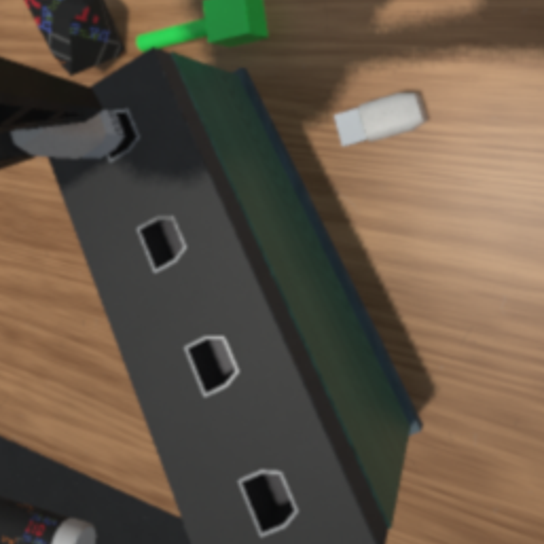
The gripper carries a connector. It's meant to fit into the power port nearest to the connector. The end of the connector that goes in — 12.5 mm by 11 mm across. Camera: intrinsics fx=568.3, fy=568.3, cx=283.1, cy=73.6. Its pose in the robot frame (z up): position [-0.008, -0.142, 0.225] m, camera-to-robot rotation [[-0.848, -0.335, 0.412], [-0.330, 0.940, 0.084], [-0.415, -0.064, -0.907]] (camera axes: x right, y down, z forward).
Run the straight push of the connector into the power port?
Not yet. Swing the connector's tail end 2.4 degrees toward the bottom of the picture and 5.3 degrees toward the viewer, pivoting on its leading end. Move the connector 3 mm toward the viewer. Then guide it straight in.

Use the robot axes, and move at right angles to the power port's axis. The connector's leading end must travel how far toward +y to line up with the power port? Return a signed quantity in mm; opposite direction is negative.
-1

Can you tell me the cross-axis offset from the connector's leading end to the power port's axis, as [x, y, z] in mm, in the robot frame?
[-2.3, -0.9, -0.3]

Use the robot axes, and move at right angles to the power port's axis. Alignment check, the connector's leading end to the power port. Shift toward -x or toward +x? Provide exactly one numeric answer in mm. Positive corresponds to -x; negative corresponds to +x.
2

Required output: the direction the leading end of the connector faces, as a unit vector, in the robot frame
[-0.01, 0.12, -0.99]

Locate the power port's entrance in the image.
(117, 132)

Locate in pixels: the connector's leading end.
(107, 132)

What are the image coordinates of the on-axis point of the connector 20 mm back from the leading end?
(60, 126)

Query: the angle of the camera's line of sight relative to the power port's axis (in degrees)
33.5 degrees

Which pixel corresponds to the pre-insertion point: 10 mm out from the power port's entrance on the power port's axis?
(98, 131)

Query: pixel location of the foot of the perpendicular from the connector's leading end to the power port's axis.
(114, 132)

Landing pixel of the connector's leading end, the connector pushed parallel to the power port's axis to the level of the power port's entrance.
(110, 132)
